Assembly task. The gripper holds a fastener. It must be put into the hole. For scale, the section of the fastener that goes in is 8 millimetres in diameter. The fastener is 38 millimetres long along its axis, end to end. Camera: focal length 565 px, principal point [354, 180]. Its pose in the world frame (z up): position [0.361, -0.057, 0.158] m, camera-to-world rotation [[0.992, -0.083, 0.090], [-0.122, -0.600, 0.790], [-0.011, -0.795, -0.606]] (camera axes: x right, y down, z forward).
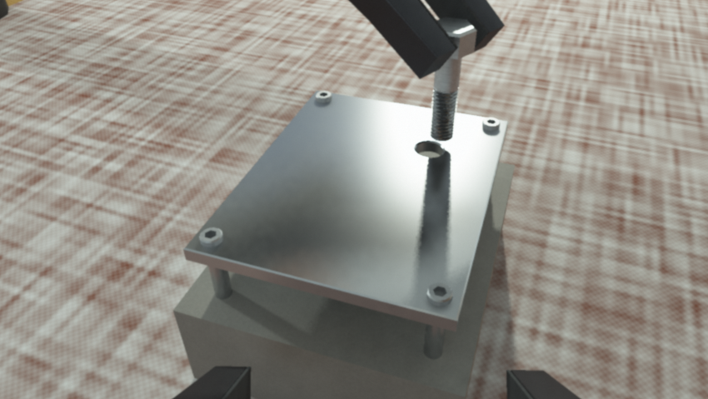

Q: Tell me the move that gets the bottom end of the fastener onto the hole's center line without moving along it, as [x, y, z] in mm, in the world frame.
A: [-4.4, -2.5, 0.0]
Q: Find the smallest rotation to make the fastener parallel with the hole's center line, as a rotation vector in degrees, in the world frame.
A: [0, 0, 0]
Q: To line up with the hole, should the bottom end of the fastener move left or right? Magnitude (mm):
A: Left, 3 mm
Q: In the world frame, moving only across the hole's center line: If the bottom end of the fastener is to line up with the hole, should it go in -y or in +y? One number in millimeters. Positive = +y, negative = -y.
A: -3
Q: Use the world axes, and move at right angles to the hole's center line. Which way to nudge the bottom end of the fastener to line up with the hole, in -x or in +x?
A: -x
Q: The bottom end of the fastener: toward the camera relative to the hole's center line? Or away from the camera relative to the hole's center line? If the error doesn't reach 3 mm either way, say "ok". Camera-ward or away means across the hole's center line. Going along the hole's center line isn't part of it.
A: Away
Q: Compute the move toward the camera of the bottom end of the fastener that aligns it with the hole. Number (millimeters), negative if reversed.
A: 4
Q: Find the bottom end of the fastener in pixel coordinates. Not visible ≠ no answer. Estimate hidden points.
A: [441, 135]
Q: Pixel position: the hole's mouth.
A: [429, 148]
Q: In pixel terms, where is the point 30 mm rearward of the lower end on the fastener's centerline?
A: [449, 50]
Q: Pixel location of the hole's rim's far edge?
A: [430, 141]
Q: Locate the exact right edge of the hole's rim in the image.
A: [443, 149]
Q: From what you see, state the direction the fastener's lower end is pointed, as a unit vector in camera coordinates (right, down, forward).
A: [0.01, 0.80, 0.61]
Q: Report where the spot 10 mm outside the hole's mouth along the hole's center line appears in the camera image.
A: [431, 122]
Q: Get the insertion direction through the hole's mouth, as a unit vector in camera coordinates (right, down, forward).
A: [0.01, 0.80, 0.61]
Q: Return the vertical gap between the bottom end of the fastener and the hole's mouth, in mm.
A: 3 mm
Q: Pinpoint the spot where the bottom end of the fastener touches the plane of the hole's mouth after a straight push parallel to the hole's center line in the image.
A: [440, 143]
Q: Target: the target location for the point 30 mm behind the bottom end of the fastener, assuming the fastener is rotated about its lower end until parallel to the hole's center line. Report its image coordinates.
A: [449, 50]
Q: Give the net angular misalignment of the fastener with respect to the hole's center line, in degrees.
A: 0°
